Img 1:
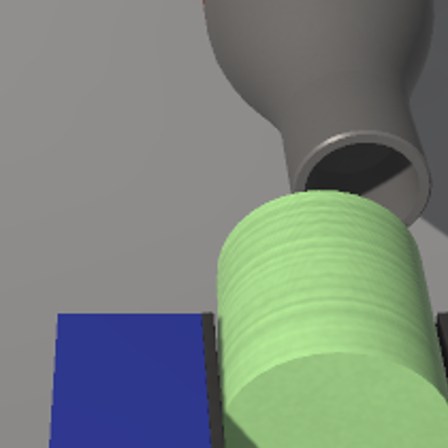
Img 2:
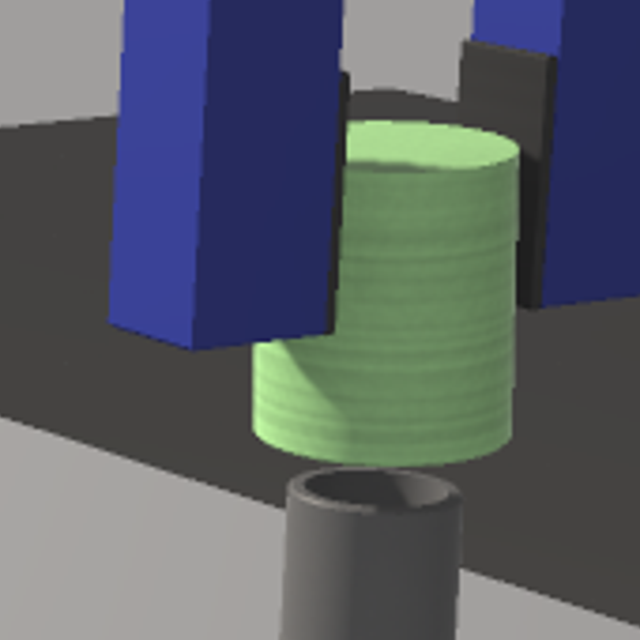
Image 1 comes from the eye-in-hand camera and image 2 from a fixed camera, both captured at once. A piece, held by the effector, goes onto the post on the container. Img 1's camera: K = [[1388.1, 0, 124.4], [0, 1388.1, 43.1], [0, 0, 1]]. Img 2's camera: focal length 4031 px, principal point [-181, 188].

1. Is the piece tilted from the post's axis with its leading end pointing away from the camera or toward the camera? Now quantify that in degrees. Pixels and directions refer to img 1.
Away, 1 degree
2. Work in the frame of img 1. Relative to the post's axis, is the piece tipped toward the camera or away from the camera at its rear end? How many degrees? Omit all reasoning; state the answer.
Toward, 1 degree
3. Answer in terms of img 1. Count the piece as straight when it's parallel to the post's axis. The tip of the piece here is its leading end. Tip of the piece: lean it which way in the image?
Left
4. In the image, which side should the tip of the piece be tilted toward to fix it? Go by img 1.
Left
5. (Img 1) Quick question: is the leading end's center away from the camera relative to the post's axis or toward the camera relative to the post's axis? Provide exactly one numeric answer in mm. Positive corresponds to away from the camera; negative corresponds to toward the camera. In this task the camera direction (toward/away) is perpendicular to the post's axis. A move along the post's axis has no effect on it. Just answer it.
4.3
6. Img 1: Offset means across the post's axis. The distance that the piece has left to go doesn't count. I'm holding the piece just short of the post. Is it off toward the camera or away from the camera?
It's off away from the camera.
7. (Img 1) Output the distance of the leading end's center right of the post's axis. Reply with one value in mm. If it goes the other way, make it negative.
-6.1
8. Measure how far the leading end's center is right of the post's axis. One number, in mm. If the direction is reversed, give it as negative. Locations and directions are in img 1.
-6.1
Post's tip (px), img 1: [361, 190]
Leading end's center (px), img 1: [318, 272]
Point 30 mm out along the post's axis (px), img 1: [410, 392]
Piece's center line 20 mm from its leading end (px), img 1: [333, 411]
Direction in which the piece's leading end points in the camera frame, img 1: [0.06, -0.49, 0.87]
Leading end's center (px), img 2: [382, 432]
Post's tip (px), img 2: [375, 488]
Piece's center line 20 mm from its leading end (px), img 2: [386, 193]
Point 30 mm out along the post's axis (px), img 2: [395, 135]
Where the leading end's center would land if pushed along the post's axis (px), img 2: [377, 511]
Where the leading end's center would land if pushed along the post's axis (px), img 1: [311, 233]
